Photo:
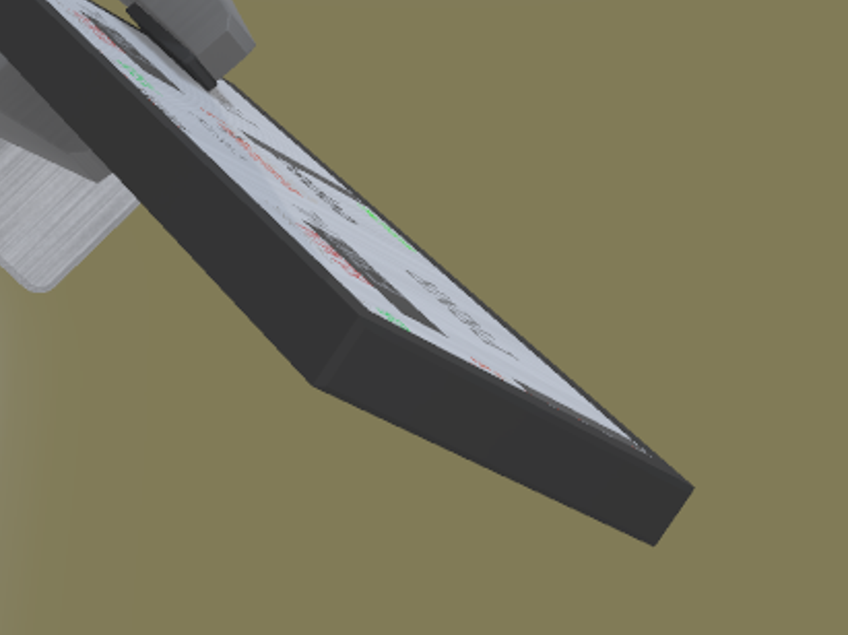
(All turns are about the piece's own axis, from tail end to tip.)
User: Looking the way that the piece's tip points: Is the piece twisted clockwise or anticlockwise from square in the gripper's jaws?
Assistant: clockwise
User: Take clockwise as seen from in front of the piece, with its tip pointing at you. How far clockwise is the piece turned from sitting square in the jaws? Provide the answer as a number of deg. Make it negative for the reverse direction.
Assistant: -17
